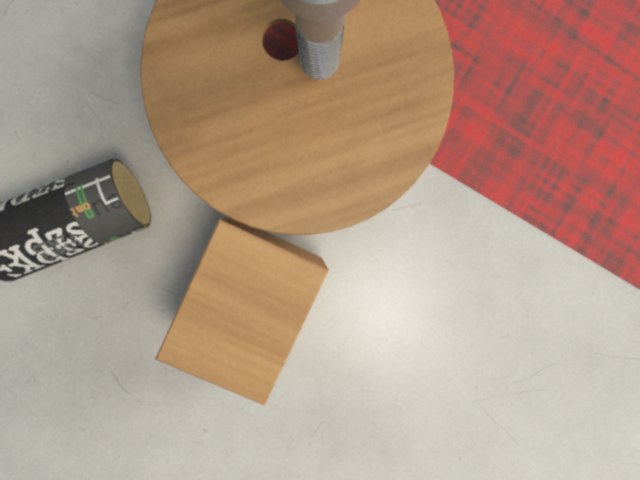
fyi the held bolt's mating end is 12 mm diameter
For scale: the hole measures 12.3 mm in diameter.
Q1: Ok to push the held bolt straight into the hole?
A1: Not yet. Swing the held bolt's rear end 4 degrees to the right, pivoting on its tip. Shift the held bolt 11.5 mm to the left and 5.8 mm further from the camera. Then slide it straight in.
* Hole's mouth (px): [282, 39]
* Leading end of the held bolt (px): [320, 60]
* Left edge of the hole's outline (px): [261, 38]
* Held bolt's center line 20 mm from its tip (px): [320, 32]
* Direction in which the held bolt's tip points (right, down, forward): [0.00, -0.07, 1.00]
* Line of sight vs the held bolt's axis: 19 degrees
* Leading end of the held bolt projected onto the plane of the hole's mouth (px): [319, 62]
